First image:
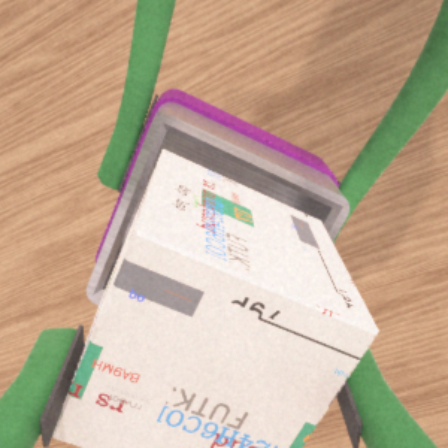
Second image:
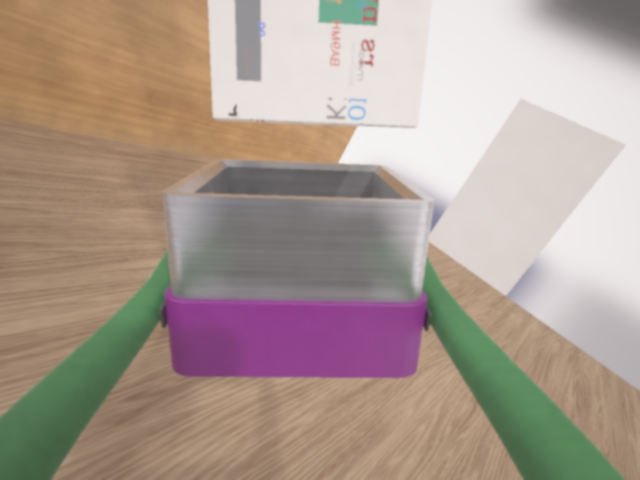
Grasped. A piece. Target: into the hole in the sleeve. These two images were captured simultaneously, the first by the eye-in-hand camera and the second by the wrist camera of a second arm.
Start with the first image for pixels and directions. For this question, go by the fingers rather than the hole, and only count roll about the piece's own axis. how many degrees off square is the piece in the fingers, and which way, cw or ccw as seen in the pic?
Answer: 23.1° cw
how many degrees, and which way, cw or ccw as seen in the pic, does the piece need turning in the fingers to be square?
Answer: 23.1° ccw
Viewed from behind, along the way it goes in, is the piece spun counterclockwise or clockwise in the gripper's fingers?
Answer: clockwise
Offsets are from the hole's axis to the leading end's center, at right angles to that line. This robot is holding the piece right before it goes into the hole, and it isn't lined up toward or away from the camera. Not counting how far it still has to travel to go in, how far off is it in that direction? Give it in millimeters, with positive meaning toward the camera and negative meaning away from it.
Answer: +3.8 mm
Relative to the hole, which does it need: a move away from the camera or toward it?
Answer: away
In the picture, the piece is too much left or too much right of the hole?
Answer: Too much left
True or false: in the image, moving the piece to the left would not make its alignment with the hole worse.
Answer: False
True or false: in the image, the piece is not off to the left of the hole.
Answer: False
